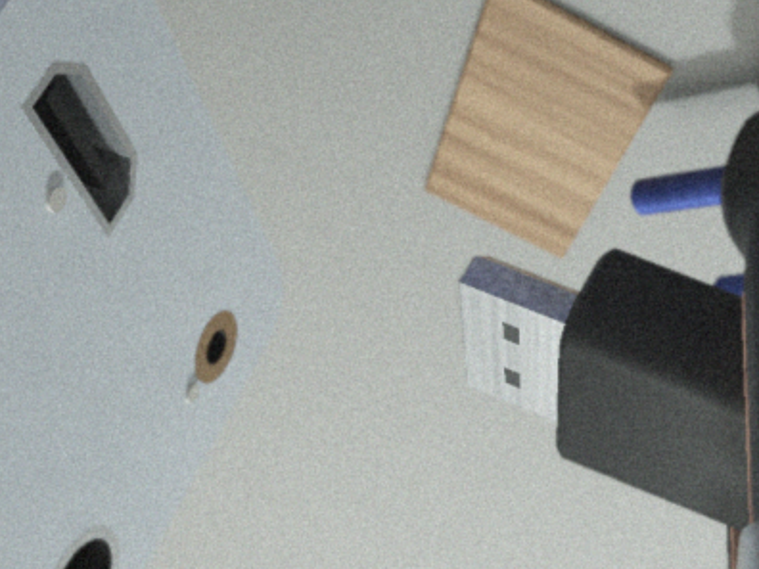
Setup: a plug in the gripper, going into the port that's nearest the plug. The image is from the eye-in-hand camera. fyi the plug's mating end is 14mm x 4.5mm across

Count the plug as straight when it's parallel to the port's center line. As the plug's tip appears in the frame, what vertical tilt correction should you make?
Tip tilted down
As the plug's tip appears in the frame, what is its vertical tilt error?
Tip tilted up
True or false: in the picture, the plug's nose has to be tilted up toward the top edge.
False
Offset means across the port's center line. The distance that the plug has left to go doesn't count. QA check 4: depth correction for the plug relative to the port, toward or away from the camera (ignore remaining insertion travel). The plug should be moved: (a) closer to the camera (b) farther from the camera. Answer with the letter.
a
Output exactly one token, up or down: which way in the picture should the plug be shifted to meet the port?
up
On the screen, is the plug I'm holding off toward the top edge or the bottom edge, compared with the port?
bottom
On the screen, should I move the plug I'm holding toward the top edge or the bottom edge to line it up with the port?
top
